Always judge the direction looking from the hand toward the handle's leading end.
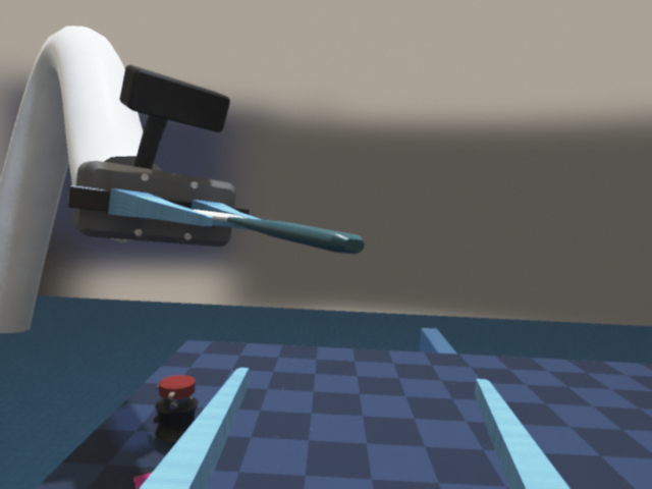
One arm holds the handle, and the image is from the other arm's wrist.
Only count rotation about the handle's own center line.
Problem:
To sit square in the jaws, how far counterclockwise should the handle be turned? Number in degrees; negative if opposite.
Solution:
0
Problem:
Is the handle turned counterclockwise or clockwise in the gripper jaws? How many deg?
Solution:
0°
